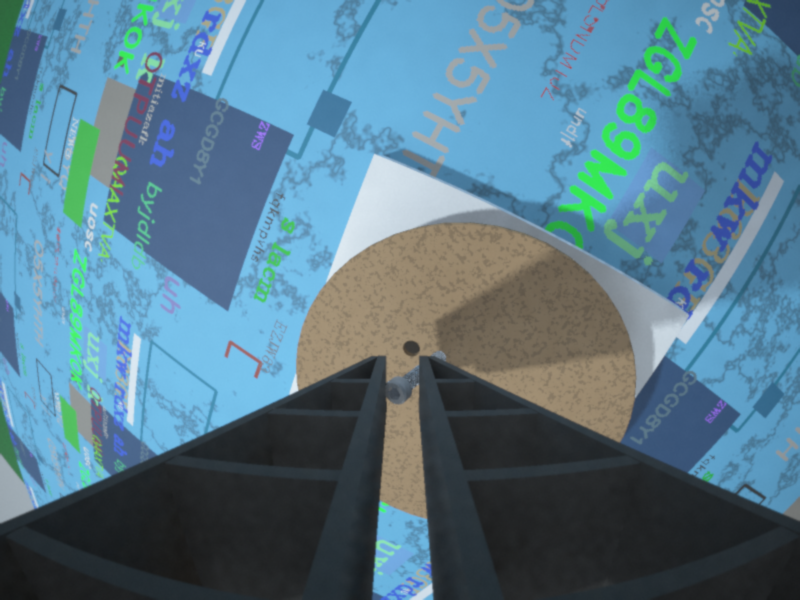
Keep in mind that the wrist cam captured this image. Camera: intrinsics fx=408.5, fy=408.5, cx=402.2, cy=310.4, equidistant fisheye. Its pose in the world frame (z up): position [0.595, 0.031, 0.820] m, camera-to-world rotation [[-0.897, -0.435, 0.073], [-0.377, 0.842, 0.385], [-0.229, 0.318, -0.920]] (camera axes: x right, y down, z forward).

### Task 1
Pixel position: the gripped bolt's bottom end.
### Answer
[440, 357]

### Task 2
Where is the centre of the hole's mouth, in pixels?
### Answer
[411, 348]

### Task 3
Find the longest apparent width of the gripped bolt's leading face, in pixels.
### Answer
14

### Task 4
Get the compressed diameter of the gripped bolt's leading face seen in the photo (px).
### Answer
12

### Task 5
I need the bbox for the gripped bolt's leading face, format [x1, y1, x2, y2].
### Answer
[433, 350, 446, 363]

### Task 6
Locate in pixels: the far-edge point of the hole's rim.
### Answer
[408, 355]

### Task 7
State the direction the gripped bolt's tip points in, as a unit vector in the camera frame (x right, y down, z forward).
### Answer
[0.53, -0.28, 0.80]

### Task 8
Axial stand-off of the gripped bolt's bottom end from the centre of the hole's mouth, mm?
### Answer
3.1 mm

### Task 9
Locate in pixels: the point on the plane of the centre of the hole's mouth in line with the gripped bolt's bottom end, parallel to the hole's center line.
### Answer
[441, 352]

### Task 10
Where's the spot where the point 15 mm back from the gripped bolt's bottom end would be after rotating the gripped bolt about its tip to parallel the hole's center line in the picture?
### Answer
[430, 383]

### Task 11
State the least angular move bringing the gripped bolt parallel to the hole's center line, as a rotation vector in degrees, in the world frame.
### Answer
[7, -17, 0]

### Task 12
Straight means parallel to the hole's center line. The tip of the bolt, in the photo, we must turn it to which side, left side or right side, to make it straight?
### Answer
left

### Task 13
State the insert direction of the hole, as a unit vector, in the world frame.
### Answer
[0.00, 0.00, -1.00]

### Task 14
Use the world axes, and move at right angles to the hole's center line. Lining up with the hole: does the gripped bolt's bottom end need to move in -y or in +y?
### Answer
+y

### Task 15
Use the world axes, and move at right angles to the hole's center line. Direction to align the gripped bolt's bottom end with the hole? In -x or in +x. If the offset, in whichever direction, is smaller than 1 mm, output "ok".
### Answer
+x

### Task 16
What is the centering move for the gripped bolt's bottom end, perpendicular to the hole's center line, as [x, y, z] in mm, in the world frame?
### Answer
[8.2, 3.0, 0.0]

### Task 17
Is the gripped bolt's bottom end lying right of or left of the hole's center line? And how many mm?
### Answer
8.3 mm right

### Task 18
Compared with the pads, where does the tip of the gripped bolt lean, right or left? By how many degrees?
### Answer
32 degrees right

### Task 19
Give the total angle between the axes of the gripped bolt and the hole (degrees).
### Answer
19
